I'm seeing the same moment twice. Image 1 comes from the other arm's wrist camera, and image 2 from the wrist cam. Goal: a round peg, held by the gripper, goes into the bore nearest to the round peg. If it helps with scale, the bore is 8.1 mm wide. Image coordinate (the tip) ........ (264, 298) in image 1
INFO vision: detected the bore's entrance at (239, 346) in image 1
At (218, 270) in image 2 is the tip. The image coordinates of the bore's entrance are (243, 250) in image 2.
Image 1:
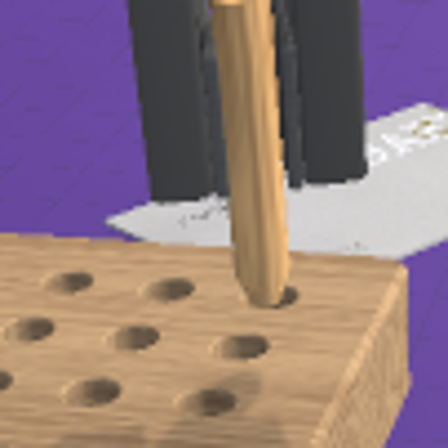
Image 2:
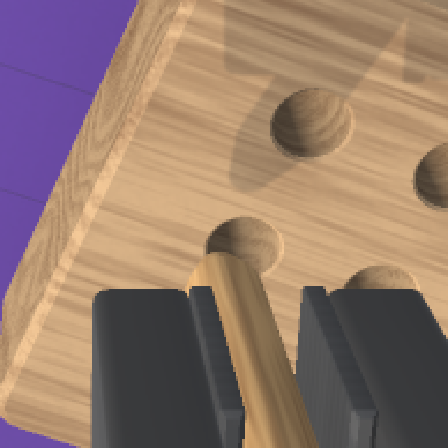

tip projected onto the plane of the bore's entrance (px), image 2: (210, 226)
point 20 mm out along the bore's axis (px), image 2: (267, 362)
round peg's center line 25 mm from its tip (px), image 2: (256, 404)
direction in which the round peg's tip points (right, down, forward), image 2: [0.03, -0.38, 0.93]
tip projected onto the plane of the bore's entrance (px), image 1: (267, 353)
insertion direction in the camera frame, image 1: [0.08, 0.85, 0.51]
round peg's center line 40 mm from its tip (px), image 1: (242, 28)

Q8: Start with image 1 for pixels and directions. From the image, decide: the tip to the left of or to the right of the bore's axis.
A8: right

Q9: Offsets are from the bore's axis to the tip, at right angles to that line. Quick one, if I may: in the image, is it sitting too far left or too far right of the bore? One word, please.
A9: right

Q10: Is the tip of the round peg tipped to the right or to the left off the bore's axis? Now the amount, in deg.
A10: right, 1 degree
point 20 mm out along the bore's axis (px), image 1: (230, 216)

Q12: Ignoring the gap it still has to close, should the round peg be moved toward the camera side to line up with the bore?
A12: No

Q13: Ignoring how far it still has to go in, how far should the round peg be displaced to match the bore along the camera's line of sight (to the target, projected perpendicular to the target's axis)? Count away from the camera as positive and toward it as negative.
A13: +2.8 mm

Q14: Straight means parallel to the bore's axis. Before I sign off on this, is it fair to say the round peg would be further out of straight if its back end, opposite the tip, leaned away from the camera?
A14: No

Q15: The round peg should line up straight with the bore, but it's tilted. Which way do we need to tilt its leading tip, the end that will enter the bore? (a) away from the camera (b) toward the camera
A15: b

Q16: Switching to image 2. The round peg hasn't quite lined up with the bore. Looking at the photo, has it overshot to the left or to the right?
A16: It has overshot to the left.

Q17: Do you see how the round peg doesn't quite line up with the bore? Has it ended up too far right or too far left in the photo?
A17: It's ended up too far left.
